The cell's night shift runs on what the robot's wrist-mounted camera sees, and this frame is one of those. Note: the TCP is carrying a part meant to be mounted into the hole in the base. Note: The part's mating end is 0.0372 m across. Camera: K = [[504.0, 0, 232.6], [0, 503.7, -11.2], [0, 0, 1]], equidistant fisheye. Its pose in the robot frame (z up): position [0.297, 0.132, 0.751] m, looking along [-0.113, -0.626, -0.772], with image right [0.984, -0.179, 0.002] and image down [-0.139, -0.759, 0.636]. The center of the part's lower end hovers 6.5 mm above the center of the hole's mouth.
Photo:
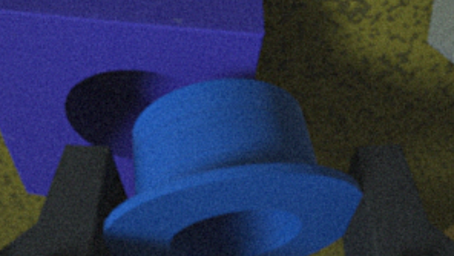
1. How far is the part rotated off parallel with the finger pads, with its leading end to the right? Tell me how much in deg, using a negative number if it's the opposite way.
-9
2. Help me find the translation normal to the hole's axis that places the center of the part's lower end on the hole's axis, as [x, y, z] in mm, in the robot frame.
[-18.9, -1.8, 0.0]
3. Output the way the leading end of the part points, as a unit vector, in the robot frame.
[-0.15, 0.04, -0.99]
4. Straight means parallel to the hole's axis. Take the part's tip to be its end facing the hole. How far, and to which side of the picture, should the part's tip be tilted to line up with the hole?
9° to the right
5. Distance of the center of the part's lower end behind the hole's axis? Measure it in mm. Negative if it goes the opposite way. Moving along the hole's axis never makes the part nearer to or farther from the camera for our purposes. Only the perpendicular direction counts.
-7.5
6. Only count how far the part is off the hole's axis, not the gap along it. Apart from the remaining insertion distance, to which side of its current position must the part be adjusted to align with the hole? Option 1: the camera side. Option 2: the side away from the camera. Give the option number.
2
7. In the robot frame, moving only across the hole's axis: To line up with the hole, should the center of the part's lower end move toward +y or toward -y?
-y
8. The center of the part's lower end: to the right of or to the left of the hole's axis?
Right
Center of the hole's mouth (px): (141, 121)
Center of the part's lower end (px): (218, 133)
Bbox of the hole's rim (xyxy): [64, 69, 220, 162]
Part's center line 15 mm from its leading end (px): (228, 193)
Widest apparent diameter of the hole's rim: 157 px
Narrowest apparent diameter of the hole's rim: 90 px
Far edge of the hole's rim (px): (142, 161)
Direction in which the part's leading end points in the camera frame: [-0.16, -0.64, 0.75]
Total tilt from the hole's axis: 9°
